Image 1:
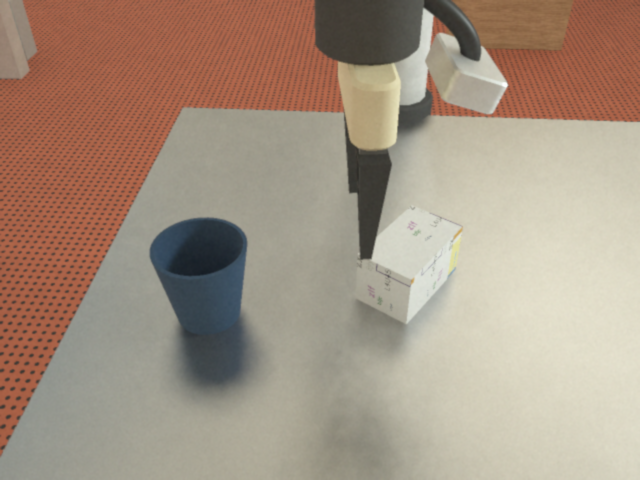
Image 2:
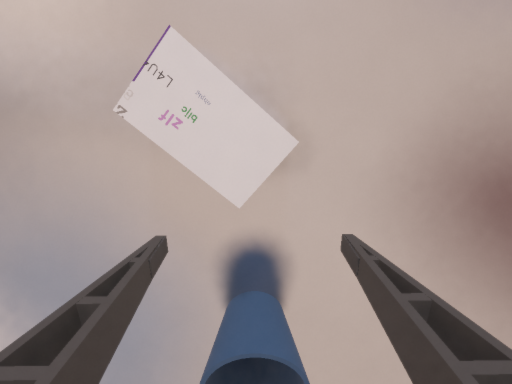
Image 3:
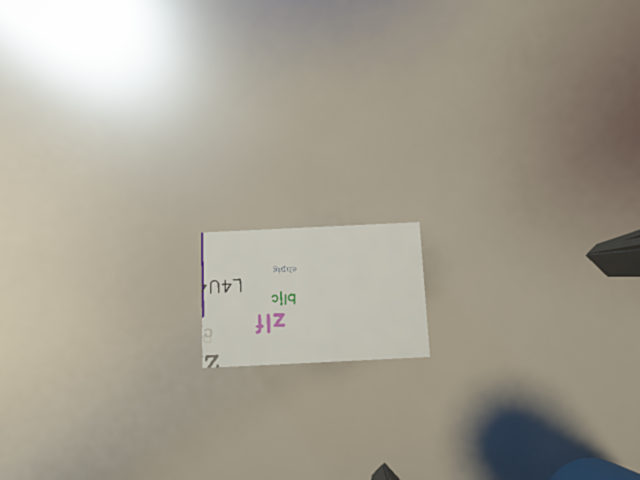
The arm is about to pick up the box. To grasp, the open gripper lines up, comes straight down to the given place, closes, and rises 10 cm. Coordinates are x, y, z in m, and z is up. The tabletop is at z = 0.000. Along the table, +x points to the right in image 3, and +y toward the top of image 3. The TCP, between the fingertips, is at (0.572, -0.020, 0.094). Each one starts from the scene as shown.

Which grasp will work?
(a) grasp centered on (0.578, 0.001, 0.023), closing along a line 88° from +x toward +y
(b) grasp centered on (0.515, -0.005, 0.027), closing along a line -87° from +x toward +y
(b)
